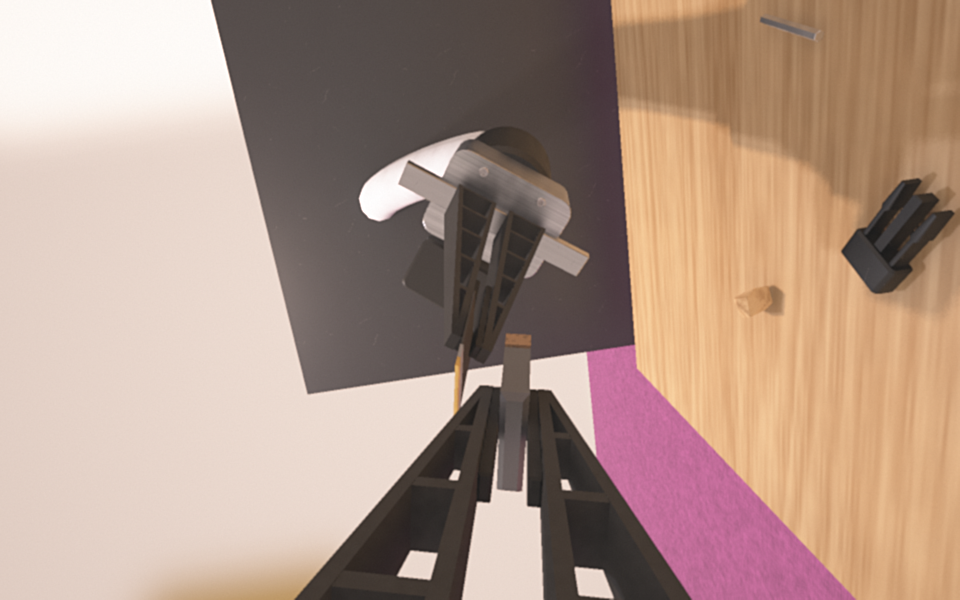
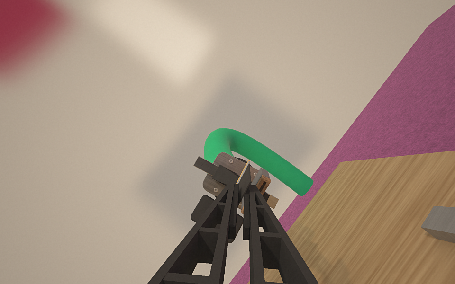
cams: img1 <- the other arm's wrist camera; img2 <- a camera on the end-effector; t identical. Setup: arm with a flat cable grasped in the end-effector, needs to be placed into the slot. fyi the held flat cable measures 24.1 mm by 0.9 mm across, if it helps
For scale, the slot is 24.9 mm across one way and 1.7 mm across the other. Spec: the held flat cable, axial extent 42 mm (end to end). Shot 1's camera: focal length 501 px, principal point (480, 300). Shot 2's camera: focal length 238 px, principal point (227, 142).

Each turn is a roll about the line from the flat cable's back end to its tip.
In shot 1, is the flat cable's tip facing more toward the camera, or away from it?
toward
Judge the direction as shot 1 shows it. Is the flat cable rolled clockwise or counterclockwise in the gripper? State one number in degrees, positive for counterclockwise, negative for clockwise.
+24
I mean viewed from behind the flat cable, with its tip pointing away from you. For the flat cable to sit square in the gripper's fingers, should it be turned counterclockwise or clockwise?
counterclockwise
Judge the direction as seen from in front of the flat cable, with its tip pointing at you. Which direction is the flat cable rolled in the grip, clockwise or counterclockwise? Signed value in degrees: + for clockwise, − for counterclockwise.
-24
